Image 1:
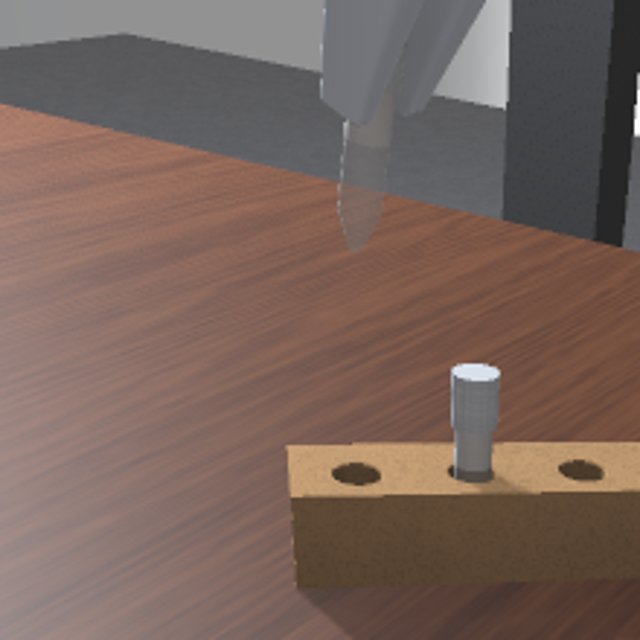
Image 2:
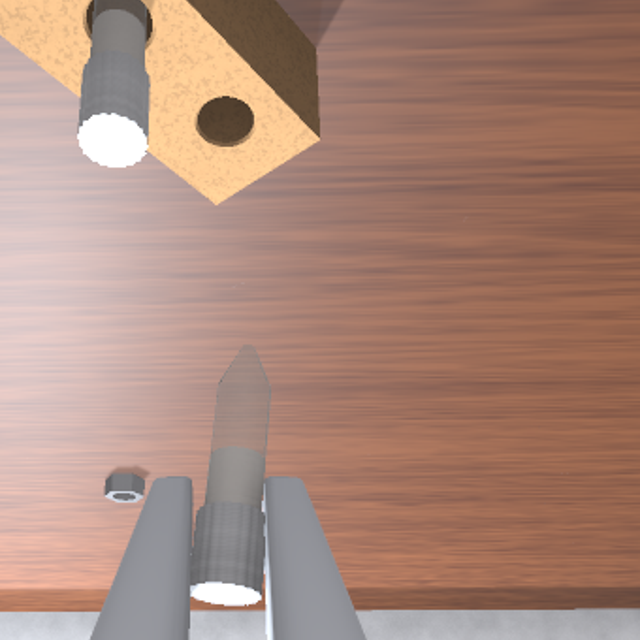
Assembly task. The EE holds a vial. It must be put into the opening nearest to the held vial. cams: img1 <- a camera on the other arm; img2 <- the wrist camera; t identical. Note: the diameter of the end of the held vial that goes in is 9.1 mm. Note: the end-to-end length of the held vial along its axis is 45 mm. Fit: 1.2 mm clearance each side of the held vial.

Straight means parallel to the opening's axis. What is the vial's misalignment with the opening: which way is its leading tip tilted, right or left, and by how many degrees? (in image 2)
Right, 5.2 degrees
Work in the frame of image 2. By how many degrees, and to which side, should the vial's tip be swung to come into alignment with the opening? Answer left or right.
5.2 degrees, left
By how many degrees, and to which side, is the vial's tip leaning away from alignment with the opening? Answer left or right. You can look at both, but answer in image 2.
5.2 degrees, right
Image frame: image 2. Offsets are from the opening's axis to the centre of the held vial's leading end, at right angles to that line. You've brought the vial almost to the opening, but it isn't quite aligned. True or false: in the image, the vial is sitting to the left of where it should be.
False
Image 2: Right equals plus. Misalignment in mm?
4 mm
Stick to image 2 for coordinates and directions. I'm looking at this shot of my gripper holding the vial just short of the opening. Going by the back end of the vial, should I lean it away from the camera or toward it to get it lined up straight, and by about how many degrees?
Away from the camera, 5.7°
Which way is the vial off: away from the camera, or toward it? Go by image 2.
toward
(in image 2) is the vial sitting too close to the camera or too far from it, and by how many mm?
too close to the camera, 4 mm
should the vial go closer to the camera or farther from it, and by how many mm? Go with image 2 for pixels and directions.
farther from the camera, 4 mm
